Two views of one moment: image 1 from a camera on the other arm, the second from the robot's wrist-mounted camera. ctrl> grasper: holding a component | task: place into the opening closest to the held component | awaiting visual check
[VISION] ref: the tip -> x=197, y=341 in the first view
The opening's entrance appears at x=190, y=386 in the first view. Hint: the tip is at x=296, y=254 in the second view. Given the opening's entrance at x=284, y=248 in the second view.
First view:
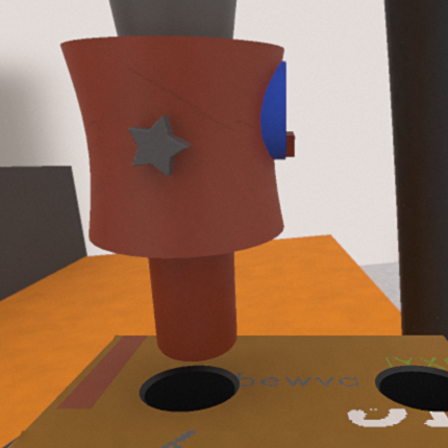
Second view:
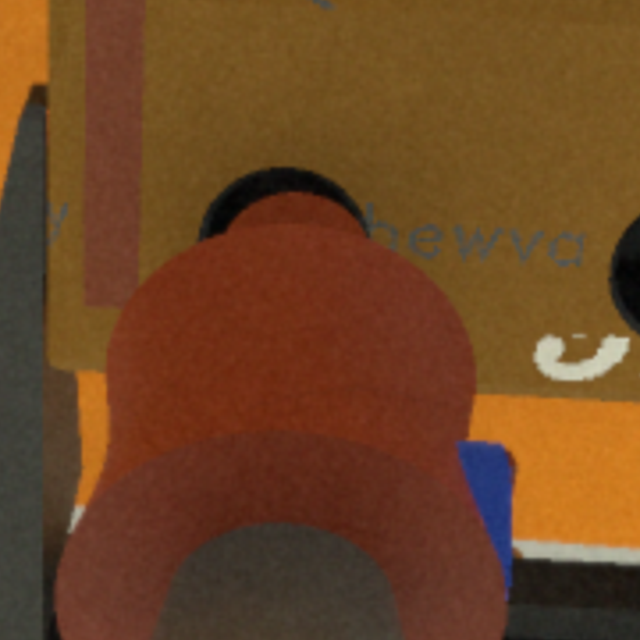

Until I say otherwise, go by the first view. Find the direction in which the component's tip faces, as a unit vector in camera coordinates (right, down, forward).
[0.00, 0.94, 0.33]

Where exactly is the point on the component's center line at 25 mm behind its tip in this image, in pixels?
x=188, y=207

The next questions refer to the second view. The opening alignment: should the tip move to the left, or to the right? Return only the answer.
left

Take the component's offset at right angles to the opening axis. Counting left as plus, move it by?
1.2 mm

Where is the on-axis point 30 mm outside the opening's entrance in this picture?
x=277, y=384

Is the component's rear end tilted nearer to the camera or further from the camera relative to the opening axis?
further

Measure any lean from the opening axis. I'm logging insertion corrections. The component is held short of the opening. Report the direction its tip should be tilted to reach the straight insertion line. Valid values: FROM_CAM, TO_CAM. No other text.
FROM_CAM

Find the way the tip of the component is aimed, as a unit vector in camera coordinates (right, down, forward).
[0.01, -0.49, 0.87]

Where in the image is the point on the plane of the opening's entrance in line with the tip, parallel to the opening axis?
x=297, y=225

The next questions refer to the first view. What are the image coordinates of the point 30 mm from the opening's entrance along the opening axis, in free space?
x=183, y=220

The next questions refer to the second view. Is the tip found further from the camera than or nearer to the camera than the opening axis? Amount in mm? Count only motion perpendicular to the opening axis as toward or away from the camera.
2.6 mm nearer

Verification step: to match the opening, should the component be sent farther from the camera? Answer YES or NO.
YES

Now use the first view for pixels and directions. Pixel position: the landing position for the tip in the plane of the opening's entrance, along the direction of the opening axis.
x=199, y=379

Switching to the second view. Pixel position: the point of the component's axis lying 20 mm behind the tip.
x=291, y=373

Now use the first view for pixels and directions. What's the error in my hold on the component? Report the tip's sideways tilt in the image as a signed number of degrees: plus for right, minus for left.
2°

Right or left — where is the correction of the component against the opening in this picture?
Left

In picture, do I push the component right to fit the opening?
No
